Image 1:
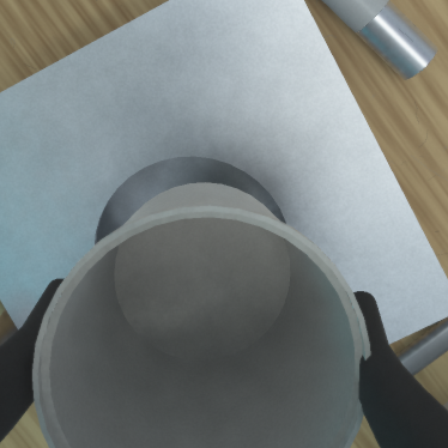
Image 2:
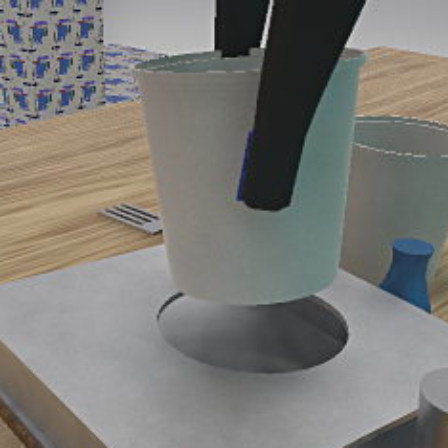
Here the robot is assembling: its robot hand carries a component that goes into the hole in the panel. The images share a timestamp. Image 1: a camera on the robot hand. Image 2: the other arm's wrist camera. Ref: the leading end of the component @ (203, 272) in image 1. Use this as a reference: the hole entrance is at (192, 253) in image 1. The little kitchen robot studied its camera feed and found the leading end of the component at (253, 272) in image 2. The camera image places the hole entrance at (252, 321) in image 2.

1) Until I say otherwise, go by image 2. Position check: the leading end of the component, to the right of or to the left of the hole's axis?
left
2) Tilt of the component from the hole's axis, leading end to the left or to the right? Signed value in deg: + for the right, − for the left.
7
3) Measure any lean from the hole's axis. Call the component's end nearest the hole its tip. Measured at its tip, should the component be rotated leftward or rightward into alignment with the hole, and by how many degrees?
Leftward, 7°
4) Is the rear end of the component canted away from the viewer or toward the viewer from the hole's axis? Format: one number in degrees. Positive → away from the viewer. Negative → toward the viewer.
4
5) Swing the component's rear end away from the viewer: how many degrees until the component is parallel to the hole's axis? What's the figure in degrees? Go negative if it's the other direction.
-4
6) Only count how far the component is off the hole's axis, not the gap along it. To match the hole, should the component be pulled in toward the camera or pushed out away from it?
Pulled in
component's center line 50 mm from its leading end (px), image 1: (204, 354)
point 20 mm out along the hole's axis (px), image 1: (183, 281)
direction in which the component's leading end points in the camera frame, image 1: [-0.07, -0.04, 1.00]
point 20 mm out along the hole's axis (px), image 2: (258, 260)
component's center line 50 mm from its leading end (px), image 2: (248, 91)
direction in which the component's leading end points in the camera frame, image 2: [0.06, 0.87, 0.49]
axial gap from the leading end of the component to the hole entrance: 14.0 mm
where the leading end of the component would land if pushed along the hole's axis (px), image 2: (249, 314)
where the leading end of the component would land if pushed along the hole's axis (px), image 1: (207, 253)
